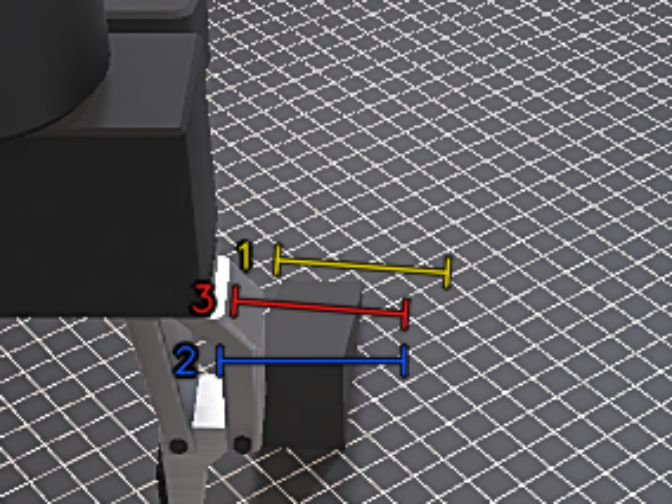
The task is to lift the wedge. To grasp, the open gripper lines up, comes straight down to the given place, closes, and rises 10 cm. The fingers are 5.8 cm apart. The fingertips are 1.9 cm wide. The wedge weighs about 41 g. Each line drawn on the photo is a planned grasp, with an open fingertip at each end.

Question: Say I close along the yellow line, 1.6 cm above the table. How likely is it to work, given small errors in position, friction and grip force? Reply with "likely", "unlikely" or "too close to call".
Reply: unlikely
